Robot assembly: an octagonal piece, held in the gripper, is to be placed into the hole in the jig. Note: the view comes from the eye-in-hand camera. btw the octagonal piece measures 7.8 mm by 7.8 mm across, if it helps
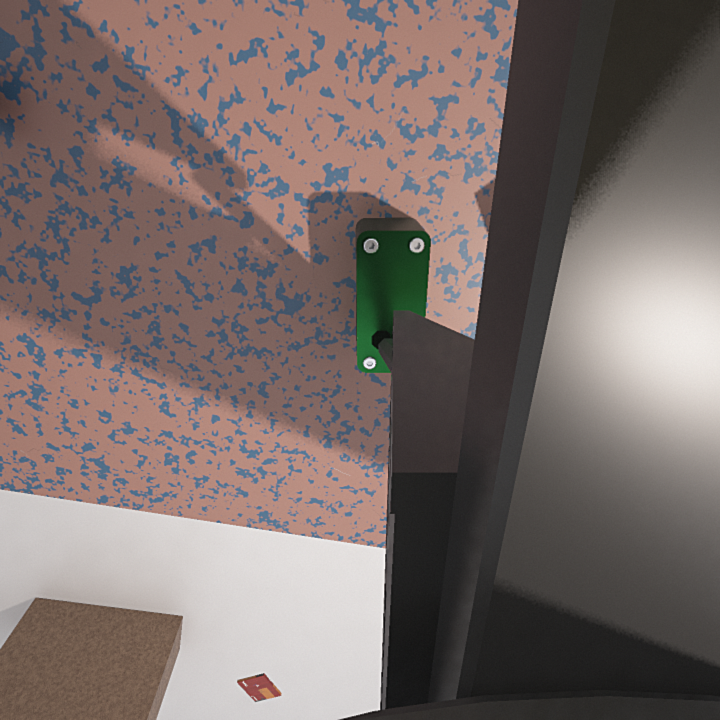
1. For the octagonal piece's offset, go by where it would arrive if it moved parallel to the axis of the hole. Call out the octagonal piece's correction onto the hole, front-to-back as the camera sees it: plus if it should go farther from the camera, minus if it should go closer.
-1.7 mm
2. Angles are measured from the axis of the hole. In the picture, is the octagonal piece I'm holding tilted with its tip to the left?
Yes
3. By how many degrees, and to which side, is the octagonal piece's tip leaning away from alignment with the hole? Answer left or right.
3 degrees, left
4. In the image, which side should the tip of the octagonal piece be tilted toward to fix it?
Right
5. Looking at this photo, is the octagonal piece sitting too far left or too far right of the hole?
It's sitting too far right.
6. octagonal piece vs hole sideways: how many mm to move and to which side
1.9 mm, left
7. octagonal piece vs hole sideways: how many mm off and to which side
1.9 mm, right
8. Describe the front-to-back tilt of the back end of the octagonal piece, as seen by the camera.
Leaning toward the camera
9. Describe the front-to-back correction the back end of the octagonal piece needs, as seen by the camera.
Leaning away from the camera
